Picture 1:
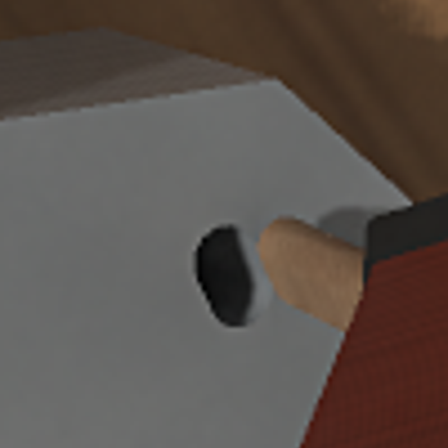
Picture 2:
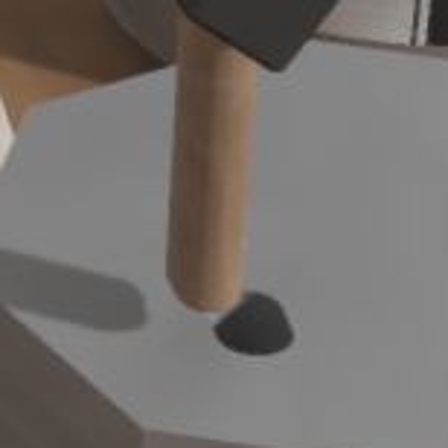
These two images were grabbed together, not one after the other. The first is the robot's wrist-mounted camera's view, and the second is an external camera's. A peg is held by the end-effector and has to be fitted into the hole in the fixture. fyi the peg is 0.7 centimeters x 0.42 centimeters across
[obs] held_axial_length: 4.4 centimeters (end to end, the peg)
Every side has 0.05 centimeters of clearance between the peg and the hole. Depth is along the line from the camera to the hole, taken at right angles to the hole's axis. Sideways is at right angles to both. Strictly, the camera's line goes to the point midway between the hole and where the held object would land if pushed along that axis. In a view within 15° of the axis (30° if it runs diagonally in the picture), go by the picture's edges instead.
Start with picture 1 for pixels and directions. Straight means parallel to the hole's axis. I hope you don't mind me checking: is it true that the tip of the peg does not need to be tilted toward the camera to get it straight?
Yes
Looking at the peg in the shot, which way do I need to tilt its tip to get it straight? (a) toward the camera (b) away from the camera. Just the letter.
b
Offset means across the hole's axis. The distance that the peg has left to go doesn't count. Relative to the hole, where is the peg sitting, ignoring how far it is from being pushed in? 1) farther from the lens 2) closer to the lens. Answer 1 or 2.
1
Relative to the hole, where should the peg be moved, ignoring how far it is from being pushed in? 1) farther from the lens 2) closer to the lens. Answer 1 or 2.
2
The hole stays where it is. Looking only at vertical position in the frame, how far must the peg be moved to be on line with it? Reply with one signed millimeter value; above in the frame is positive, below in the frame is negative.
-2.7 mm
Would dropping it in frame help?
Yes
